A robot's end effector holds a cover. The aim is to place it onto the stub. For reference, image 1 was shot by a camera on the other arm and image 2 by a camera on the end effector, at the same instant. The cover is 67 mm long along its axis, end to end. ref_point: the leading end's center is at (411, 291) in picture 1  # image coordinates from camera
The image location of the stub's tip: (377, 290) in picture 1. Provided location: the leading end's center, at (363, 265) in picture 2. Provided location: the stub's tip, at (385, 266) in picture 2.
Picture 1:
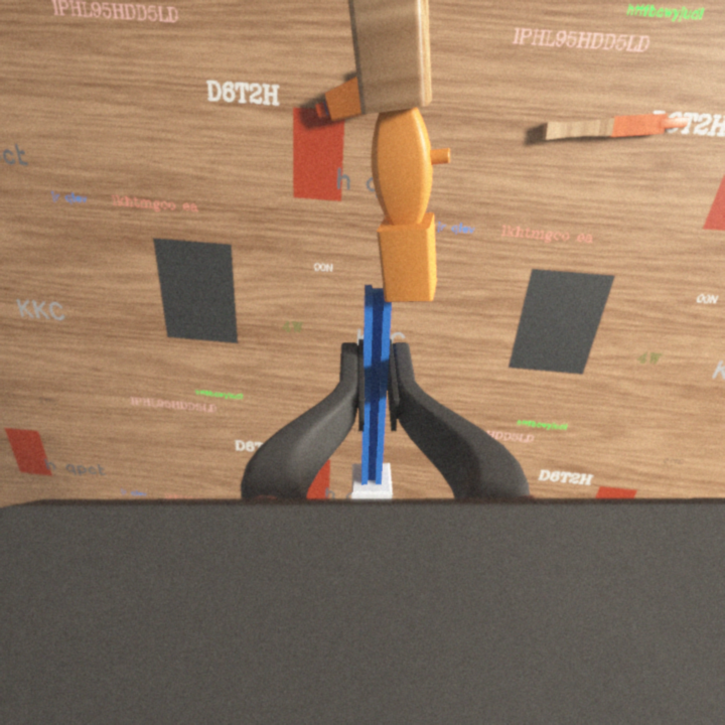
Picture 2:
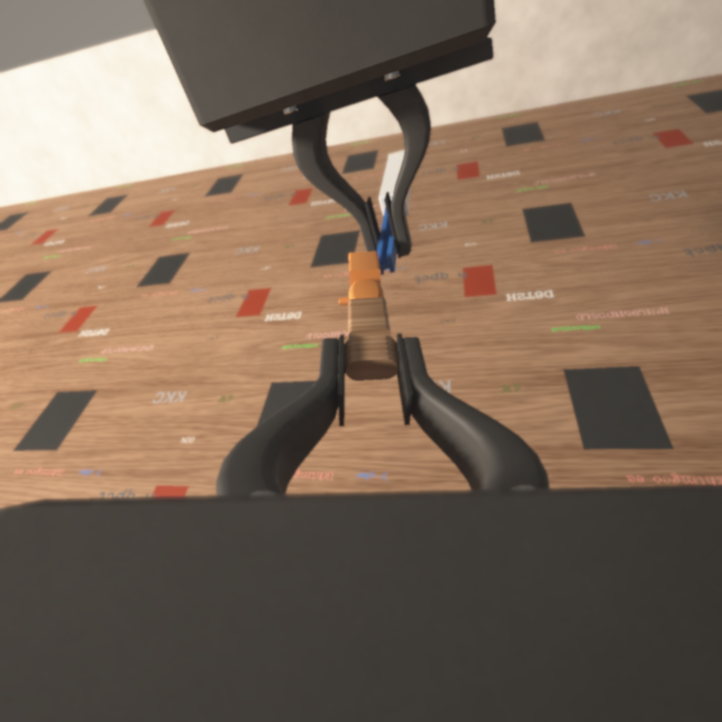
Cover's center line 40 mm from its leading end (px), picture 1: (396, 90)
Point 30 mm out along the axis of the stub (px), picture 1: (382, 152)
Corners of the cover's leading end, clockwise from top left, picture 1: (392, 282), (436, 280), (432, 302), (384, 302)
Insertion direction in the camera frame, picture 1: [-0.01, 0.83, 0.56]
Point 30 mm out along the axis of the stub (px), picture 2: (378, 307)
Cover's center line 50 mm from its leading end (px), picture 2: (369, 335)
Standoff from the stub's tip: 1 mm
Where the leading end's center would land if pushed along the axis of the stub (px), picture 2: (364, 263)
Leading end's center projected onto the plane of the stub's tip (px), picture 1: (410, 295)
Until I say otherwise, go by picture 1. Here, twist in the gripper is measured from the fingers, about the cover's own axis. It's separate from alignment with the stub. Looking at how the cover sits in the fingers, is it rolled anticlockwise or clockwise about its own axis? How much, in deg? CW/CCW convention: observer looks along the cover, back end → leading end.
Anticlockwise, 3°
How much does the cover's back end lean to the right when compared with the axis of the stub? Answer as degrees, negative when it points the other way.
-8
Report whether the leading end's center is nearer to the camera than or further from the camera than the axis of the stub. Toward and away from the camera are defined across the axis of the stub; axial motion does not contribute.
Nearer
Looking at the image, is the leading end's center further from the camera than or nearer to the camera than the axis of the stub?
Nearer
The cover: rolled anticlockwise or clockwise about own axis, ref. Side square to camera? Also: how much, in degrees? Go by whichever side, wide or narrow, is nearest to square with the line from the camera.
Clockwise, 9°
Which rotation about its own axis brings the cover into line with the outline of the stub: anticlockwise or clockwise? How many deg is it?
Anticlockwise, 13°
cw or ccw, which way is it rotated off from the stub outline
cw
